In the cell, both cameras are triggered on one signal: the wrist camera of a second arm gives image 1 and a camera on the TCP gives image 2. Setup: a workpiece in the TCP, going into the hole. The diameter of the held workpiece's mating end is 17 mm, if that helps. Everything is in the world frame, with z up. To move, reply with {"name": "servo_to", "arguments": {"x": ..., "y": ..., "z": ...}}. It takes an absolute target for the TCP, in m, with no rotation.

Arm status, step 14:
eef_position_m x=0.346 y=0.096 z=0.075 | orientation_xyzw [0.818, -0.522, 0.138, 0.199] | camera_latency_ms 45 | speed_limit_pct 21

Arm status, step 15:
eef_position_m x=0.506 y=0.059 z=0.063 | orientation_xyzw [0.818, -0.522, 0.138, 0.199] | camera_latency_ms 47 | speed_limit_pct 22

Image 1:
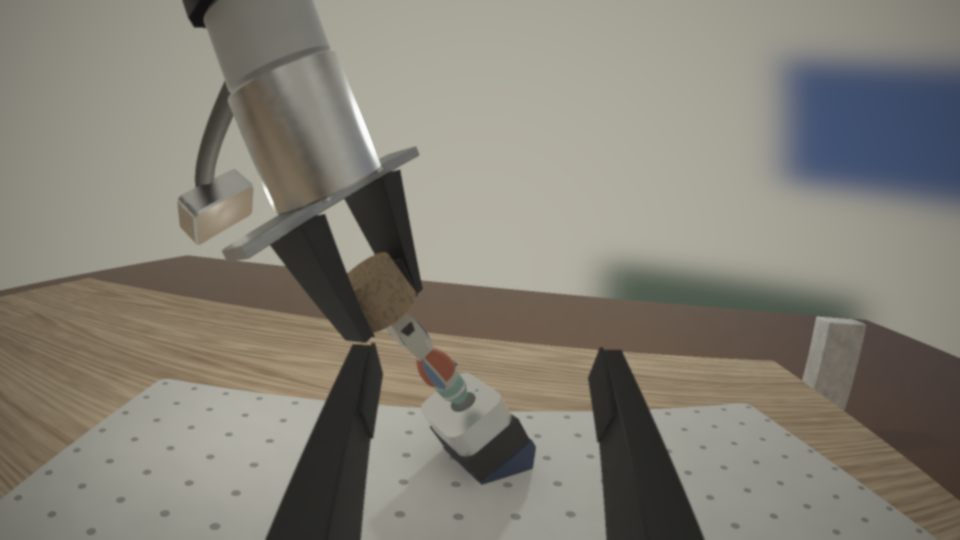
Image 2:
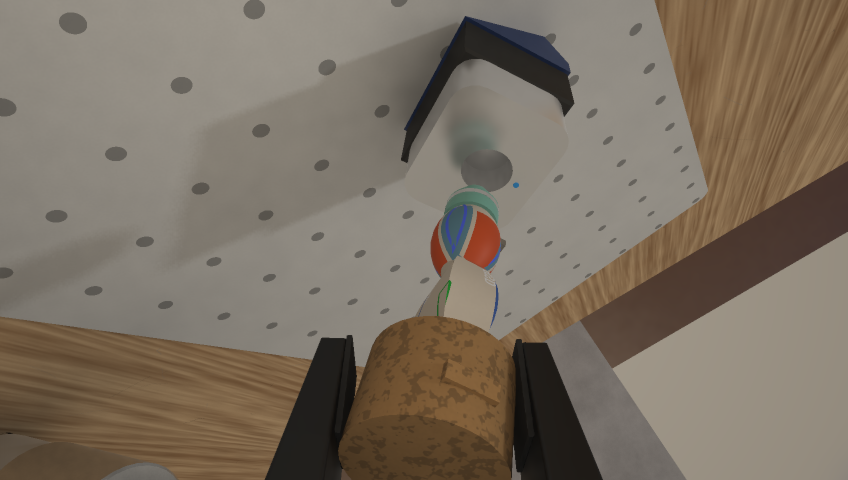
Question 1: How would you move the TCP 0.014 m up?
{"name": "servo_to", "arguments": {"x": 0.506, "y": 0.059, "z": 0.077}}
